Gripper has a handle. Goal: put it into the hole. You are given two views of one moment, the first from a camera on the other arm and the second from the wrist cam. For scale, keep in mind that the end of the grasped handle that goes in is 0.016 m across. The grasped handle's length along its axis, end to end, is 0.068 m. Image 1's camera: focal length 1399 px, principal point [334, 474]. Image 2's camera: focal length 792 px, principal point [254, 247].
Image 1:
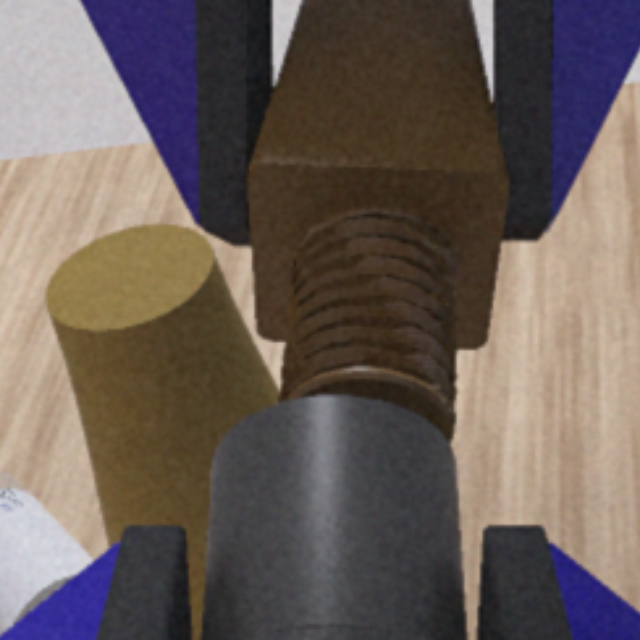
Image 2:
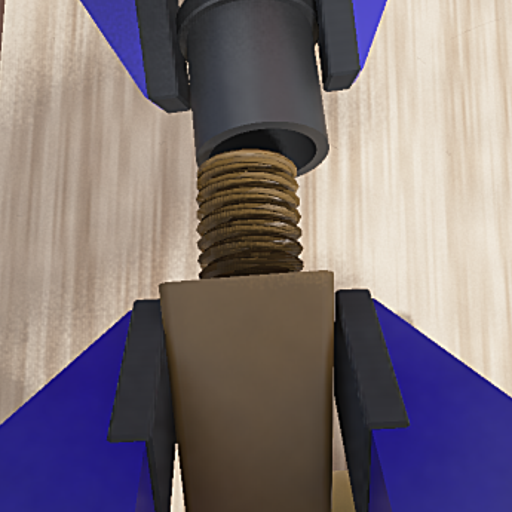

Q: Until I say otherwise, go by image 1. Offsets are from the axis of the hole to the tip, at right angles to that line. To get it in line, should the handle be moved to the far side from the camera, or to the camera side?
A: To the far side from the camera, 1.7 mm.
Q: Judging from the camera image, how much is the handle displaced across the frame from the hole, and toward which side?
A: 2.8 mm toward the right
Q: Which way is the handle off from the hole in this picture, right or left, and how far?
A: Right, 2.8 mm
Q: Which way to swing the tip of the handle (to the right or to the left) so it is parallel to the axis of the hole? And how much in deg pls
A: right, 3.0°
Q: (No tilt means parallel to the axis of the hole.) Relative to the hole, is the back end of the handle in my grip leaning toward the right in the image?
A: Yes
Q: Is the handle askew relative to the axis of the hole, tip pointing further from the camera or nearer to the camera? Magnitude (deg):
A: nearer, 0.8°
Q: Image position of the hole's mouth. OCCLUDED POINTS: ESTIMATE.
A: [334, 472]
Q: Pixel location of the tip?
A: [366, 433]
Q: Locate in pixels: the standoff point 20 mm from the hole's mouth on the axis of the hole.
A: [334, 304]
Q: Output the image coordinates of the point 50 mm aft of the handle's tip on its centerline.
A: [384, 74]
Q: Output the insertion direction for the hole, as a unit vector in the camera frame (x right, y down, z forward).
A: [0.00, 0.81, -0.59]
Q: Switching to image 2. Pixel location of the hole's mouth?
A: [262, 156]
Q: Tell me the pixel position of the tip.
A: [246, 170]
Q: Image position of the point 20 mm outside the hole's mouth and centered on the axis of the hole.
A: [276, 274]
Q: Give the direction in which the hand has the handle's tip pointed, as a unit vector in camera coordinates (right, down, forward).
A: [-0.05, -0.94, 0.35]
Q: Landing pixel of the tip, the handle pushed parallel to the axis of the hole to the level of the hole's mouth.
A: [244, 153]
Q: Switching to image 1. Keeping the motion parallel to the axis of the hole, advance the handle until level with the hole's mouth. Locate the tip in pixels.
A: [366, 461]
